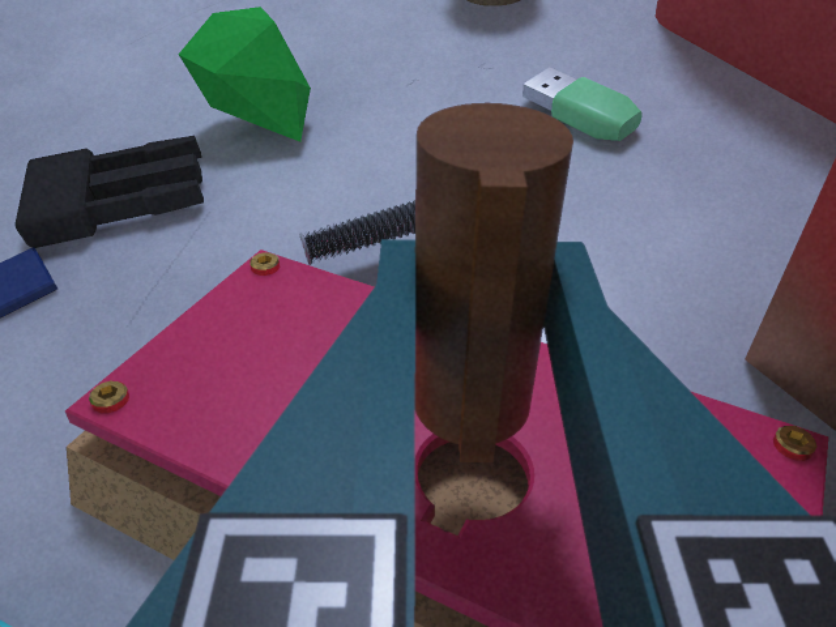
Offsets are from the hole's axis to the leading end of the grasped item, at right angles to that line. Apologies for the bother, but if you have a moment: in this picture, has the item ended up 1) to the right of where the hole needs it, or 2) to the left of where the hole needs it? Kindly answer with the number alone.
2
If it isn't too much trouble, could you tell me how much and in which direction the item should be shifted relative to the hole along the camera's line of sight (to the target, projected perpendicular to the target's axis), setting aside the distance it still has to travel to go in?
1.5 mm toward the camera
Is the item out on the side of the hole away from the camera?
Yes
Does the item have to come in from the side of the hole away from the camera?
Yes
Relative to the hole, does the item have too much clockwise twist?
No.
